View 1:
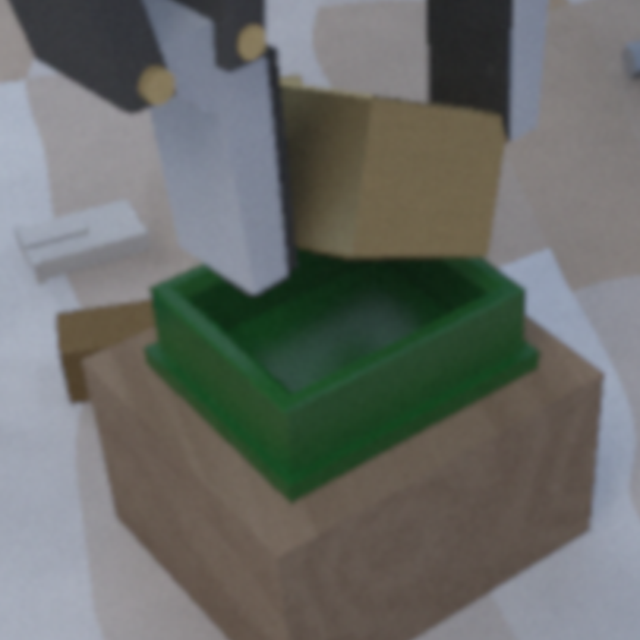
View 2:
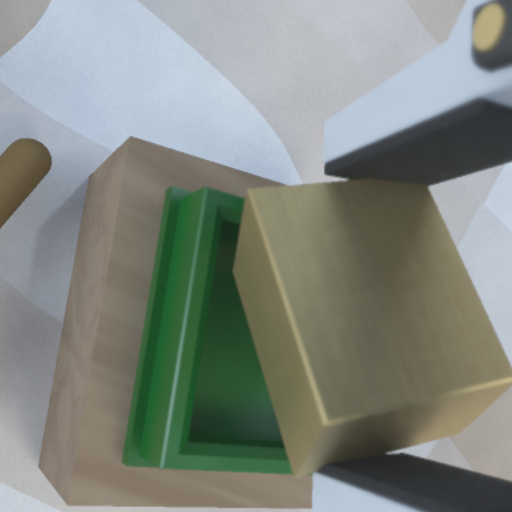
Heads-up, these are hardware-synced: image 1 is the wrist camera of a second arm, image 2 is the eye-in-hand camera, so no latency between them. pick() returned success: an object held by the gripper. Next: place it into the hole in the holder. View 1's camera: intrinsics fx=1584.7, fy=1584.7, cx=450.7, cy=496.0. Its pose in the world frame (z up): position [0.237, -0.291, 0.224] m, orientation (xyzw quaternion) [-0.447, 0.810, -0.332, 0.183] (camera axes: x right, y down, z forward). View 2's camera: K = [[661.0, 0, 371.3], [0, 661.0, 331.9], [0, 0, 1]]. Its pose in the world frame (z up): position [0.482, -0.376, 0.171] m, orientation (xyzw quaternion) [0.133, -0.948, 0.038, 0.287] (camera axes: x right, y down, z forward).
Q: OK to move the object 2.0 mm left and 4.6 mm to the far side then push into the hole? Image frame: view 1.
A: No. Swing the object's rear end 11° left and 31° to the near side, pivoting on its leading end. Twist it 16° clockwise, as seen from its rear end. Then make that move, and guide it straight in.
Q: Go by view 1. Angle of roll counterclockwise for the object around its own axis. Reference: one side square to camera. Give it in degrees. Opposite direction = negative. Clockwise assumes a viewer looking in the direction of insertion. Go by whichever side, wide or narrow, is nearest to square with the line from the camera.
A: -35
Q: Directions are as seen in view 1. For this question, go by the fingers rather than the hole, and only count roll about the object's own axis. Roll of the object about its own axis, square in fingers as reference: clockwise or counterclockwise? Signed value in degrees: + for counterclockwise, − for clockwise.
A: 13
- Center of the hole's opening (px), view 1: (337, 286)
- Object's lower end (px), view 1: (347, 242)
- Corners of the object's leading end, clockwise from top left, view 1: (200, 225), (343, 228), (484, 257), (351, 257)
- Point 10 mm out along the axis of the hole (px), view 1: (334, 237)
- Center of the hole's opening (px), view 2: (288, 342)
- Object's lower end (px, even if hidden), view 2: (343, 352)
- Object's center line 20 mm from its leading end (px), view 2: (374, 293)
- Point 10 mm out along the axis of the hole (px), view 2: (313, 343)
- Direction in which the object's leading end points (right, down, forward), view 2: [-0.27, 0.48, 0.84]
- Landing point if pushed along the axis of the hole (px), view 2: (310, 350)
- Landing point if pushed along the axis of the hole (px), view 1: (350, 302)
